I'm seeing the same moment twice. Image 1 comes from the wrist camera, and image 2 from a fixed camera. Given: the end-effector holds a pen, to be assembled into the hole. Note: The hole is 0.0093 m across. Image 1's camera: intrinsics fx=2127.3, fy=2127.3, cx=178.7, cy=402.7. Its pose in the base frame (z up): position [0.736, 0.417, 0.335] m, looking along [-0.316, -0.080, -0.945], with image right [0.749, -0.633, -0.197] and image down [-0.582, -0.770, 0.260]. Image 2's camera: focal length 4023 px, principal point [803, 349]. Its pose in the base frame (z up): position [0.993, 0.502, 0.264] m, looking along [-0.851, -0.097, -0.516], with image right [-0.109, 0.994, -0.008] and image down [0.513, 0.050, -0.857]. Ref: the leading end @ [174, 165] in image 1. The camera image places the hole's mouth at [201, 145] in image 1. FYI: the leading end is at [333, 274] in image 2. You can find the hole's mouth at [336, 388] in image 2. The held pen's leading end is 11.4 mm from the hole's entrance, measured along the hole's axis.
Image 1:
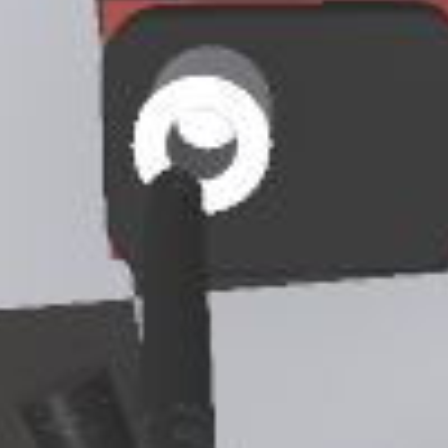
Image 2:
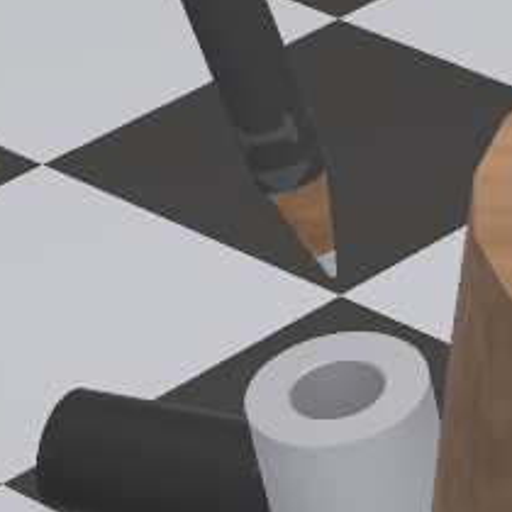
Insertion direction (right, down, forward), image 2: [0.12, 0.79, 0.60]
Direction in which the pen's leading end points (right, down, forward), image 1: [0.00, -0.43, 0.90]
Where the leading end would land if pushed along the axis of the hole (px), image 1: [178, 152]
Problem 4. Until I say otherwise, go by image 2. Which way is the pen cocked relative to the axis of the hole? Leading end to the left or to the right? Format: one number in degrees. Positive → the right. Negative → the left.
8
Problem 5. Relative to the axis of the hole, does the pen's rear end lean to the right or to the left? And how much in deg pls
8° left
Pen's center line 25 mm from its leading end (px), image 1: [174, 236]
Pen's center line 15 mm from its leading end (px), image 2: [280, 142]
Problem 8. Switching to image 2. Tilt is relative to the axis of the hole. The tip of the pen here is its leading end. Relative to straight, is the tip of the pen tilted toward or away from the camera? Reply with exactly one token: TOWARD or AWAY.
TOWARD
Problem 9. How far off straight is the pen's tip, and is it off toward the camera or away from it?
7°, toward the camera
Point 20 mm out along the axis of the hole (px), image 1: [195, 168]
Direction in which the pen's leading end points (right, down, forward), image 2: [0.27, 0.82, 0.51]
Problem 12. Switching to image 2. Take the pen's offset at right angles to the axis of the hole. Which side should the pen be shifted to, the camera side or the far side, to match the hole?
The camera side, 2.4 mm.
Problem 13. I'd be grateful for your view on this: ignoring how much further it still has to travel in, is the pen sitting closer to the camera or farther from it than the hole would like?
farther
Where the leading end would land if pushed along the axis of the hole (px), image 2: [355, 368]
